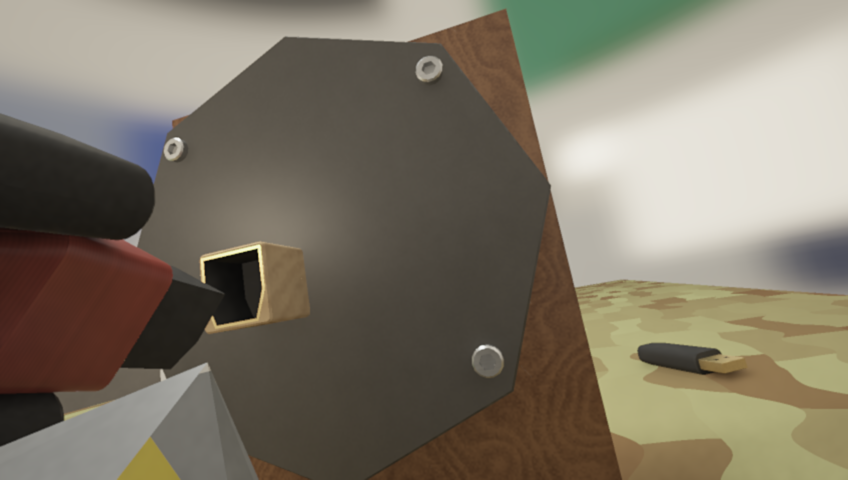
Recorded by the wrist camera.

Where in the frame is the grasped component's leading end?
[177, 317]

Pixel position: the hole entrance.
[233, 287]

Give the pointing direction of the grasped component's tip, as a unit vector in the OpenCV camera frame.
[0.26, 0.35, 0.90]

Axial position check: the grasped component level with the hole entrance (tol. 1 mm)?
no

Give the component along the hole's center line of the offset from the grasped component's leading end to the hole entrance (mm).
14 mm

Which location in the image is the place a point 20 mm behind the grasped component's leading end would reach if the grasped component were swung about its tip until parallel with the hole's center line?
[33, 331]

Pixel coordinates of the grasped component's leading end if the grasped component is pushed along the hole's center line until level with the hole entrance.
[236, 312]

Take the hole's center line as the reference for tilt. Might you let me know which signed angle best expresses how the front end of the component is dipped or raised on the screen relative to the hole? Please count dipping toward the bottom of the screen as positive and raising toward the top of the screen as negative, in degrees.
+14°

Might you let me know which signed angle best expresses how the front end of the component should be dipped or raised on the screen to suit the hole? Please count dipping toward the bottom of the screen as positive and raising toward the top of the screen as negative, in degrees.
-14°

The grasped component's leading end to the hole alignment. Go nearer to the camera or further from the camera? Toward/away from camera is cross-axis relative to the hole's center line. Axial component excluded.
further

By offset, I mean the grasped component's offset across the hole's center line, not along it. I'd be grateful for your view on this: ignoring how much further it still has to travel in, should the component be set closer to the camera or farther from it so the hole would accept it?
farther

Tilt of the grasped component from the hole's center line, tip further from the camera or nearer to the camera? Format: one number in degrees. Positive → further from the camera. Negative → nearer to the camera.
-2

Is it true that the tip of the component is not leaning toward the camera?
No

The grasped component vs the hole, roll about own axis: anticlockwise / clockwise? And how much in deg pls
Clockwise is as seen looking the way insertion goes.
clockwise, 32°

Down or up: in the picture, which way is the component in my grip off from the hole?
down

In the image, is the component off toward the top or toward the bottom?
Bottom

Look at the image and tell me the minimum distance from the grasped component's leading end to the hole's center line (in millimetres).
5 mm
